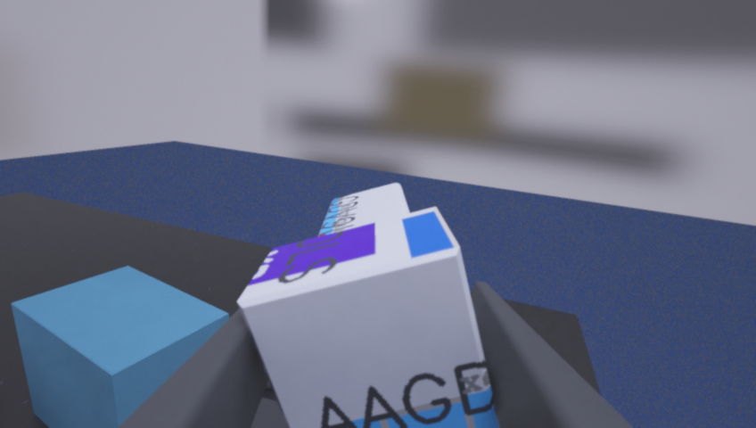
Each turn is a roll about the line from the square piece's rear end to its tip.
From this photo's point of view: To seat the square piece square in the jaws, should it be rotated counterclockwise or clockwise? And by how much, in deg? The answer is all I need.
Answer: clockwise, 15°

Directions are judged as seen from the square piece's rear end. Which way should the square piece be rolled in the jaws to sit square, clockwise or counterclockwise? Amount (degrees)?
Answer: clockwise, 15°
